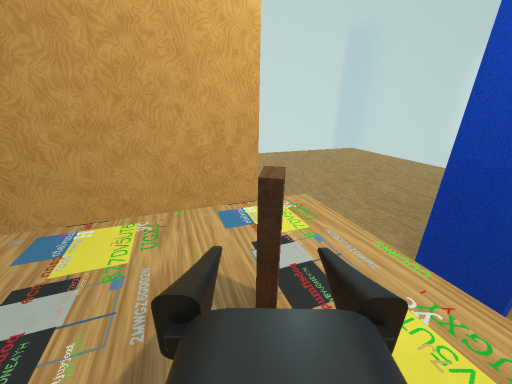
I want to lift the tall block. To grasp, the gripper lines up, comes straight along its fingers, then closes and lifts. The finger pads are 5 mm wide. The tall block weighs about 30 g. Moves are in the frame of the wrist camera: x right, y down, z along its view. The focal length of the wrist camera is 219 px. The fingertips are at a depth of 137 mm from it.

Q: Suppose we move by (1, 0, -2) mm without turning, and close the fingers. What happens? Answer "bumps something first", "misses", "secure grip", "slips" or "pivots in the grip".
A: misses

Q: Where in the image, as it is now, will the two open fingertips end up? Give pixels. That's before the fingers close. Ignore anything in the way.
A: (223, 249) and (320, 250)

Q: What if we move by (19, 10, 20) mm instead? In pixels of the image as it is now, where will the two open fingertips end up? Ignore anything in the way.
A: (253, 254) and (336, 255)

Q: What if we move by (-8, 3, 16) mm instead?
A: (215, 247) and (300, 248)

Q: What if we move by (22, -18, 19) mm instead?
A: (256, 216) and (340, 217)

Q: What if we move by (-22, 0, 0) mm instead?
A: (186, 248) and (281, 249)
